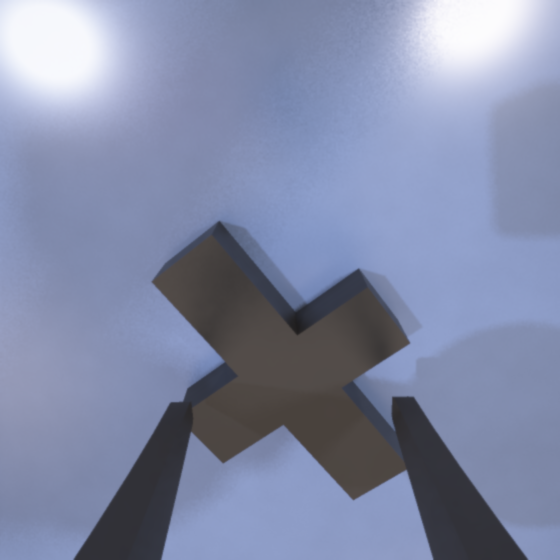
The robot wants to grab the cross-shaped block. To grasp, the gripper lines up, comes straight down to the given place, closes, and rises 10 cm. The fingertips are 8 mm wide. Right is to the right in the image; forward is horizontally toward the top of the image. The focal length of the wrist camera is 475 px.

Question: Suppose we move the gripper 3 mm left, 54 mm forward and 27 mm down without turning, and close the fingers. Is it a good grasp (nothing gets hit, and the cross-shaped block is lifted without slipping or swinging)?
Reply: No.
